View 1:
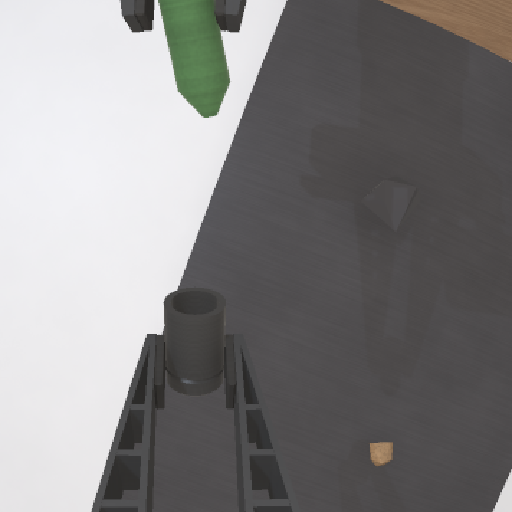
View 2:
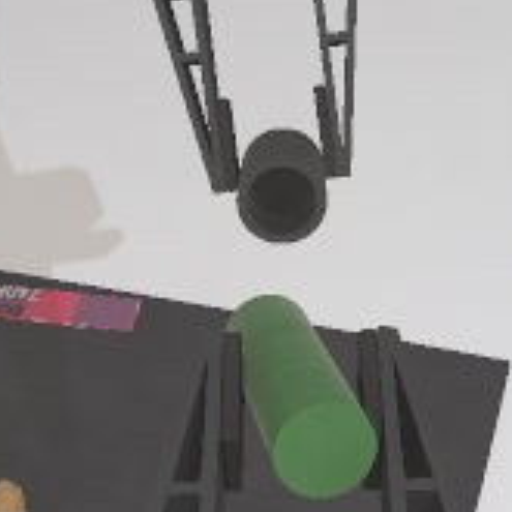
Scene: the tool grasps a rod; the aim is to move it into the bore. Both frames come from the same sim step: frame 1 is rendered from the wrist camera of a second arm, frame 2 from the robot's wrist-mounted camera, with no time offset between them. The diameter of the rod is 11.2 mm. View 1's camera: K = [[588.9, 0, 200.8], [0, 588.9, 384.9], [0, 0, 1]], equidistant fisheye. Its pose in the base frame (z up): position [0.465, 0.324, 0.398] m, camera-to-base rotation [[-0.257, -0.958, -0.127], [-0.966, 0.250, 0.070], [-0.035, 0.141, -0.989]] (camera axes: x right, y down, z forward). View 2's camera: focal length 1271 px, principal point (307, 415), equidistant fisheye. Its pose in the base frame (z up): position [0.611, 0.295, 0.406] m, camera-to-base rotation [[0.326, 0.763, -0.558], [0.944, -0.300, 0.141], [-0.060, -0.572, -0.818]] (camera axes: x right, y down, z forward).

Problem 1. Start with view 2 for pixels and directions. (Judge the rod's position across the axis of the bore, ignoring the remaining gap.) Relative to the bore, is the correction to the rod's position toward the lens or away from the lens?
Toward the lens
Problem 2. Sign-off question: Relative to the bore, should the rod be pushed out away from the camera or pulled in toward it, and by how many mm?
In toward the camera, 4 mm
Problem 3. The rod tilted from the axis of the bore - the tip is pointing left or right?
left
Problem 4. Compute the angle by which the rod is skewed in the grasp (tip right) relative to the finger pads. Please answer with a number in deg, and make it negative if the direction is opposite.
-11
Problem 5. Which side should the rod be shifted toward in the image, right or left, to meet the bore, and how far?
Right, 3 mm
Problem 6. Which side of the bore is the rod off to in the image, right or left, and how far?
Left, 3 mm
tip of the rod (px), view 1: (210, 115)
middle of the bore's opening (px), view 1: (194, 302)
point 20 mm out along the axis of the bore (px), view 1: (194, 225)
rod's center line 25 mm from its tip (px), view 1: (187, 3)
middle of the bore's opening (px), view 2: (281, 200)
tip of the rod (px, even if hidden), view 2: (258, 317)
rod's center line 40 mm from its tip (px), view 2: (323, 447)
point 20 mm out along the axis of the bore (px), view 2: (280, 235)
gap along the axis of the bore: 44 mm
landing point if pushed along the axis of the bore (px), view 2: (265, 224)
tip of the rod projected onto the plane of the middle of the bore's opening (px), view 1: (208, 294)
